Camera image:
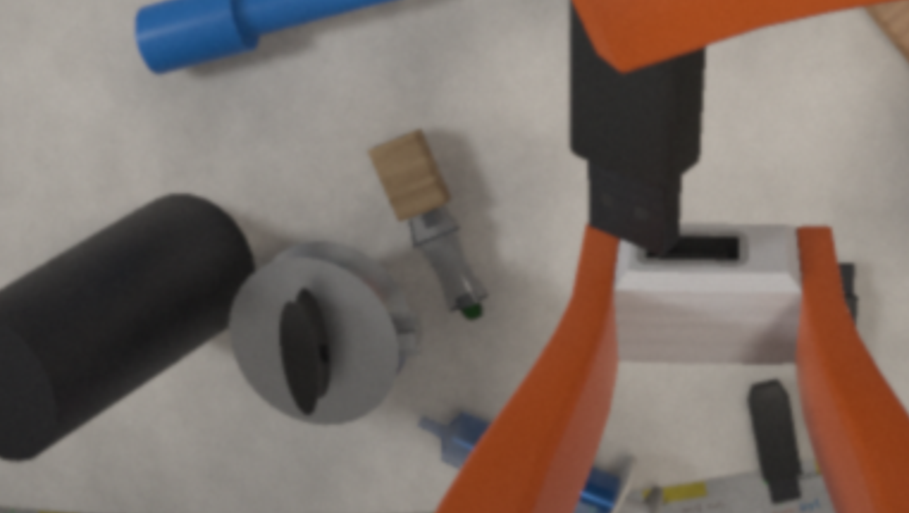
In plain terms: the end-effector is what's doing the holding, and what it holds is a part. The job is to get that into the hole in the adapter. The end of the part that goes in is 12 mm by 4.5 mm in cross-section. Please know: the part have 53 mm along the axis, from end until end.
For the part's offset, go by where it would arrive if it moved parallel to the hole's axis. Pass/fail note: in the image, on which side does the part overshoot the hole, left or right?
Left
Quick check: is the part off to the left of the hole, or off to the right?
It's off to the left.
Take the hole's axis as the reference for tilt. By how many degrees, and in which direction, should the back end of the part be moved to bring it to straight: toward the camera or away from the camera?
5°, toward the camera
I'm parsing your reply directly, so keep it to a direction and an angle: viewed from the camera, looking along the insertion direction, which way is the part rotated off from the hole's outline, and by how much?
clockwise 30°
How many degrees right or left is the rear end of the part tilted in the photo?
2° right.
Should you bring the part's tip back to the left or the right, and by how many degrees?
The right, 2°
